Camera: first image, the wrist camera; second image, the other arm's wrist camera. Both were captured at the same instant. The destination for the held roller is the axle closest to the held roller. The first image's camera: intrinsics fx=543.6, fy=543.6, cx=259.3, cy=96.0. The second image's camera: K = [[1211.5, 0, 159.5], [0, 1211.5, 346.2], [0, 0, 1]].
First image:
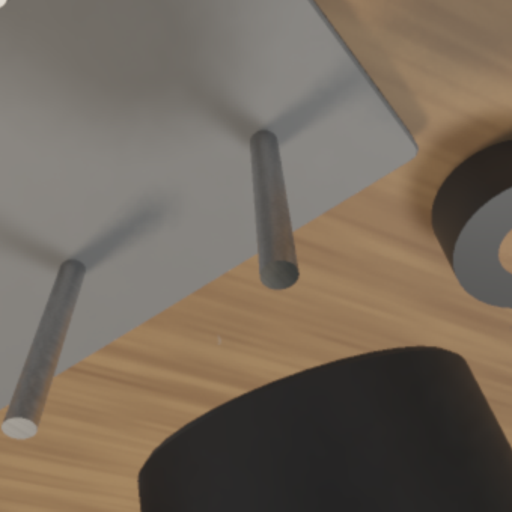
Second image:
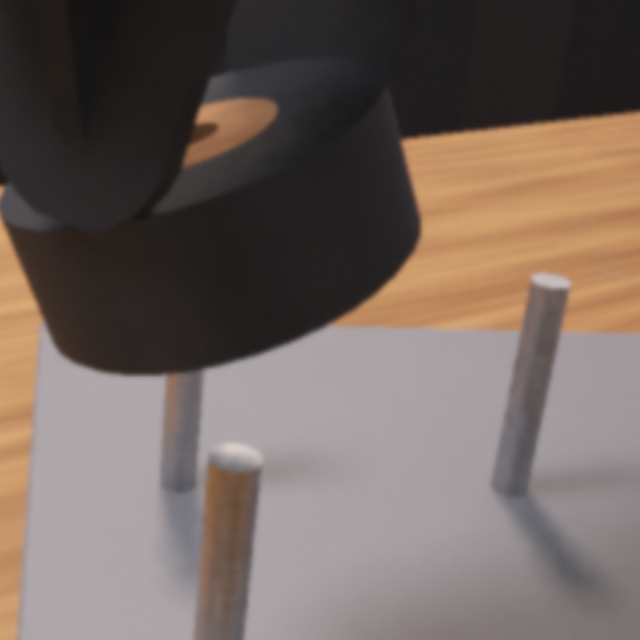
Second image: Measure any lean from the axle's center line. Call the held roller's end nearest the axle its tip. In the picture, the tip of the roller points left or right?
right

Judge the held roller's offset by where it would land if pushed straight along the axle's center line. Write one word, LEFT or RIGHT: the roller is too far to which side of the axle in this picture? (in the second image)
LEFT

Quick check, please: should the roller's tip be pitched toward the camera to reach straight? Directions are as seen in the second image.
Yes

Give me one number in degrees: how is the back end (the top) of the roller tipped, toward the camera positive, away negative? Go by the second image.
+3°

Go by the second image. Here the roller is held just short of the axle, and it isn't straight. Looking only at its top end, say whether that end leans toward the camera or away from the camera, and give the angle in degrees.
Toward the camera, 3°
